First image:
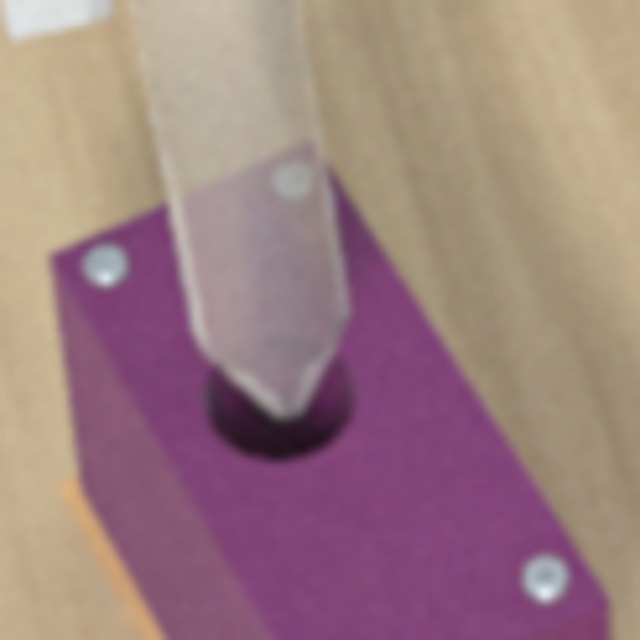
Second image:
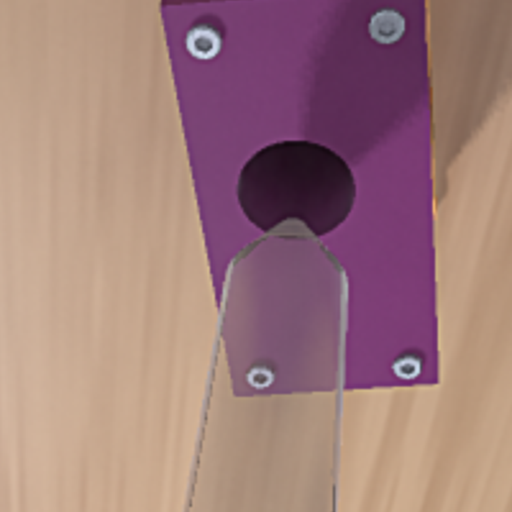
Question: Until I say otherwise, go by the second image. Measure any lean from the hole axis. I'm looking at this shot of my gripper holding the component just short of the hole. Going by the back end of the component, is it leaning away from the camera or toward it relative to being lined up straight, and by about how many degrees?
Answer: Toward the camera, 5°
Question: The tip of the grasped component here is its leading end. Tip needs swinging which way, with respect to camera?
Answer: Toward the camera.
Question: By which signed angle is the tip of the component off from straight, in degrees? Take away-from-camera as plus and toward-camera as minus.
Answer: +5°
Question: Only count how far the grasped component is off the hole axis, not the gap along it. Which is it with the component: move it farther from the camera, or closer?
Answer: Move it closer to the camera, 4 mm.
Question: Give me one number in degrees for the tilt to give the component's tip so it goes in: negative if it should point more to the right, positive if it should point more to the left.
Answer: +2°
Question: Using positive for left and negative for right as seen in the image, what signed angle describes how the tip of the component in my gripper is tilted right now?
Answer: -2°
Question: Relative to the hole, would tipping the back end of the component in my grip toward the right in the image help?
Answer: Yes
